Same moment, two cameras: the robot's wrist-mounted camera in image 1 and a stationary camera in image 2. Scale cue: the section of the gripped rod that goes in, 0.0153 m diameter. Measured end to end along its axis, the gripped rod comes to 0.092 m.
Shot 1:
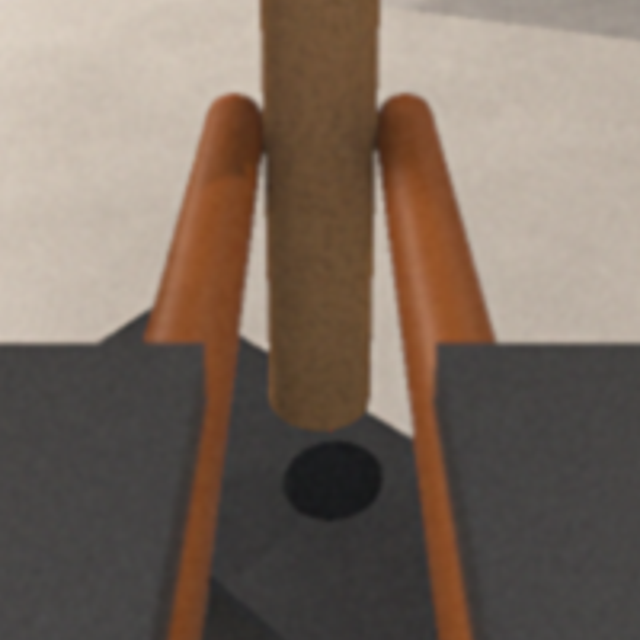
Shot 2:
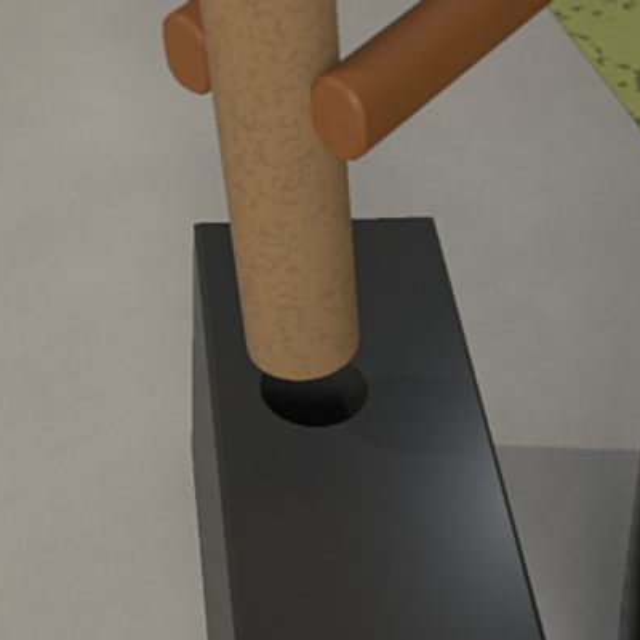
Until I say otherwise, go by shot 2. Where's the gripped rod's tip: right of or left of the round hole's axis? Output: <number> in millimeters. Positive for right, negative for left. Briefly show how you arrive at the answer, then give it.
Tip at [303, 344], round hole at [313, 387]
Gap along the axis ≈ 12.2 mm
Pushed straight in, it lands at [298, 406]
Its miss has a component of 13.5 px left
Scale that way ≈ 7.03 px/mm
Offset = 13.5 / 7.03 = 1.9 mm
Answer: -1.9
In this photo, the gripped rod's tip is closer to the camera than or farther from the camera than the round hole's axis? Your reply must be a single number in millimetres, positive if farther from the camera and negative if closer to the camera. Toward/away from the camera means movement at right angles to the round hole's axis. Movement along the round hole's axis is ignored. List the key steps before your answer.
Shot 2: tip at [303, 344], round hole at [313, 387]
Shot 1: tip at [319, 400], round hole at [332, 478]
Let g be the gap along the axis, d the offset away from shot 2's camera, and s the offset to the right in shot 2
s ≈ -1.9 mm
In shot 2 it looks 5.8 mm out along the axis: 0.71 g + 0.71 d = 5.8
In shot 1 it looks 11.4 mm out along the axis: 0.67 g - 0.63 d - 0.39 s = 11.4
Solving: g = 12.2 mm, d = -4.0 mm
Answer: -4.0
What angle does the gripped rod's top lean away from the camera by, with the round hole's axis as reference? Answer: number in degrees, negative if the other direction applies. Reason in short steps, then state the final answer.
If it were straight, the gripped rod would be seen about 46° from end-on
It's seen about 46° from end-on
Its top leans 46 - 46 = 0°
Answer: 0
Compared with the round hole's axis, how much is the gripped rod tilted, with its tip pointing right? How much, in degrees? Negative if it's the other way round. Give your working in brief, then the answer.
Tip at [303, 344]
30 mm back along its center line: [285, 168]
If it were straight, that would be at [317, 167]
The difference has a component of 31.7 px left
At about 8.16 px/mm, that's 31.7 / 8.16 = 3.9 mm
Its top leans asin(3.9 / 30) = 7° that way, so its tip points right
Answer: 7
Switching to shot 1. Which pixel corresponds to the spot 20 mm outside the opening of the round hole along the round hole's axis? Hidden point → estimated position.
[320, 381]
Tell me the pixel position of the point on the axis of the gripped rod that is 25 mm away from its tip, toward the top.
[319, 257]
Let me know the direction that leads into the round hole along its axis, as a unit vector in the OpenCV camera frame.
[0.10, 0.88, 0.47]
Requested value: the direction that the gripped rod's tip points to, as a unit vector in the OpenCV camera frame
[0.00, 0.92, 0.40]
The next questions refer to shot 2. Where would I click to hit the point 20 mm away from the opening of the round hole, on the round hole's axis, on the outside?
[322, 283]
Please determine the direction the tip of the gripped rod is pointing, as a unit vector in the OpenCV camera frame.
[0.07, 0.70, 0.71]
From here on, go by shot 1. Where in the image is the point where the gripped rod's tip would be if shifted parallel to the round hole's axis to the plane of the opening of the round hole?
[327, 457]
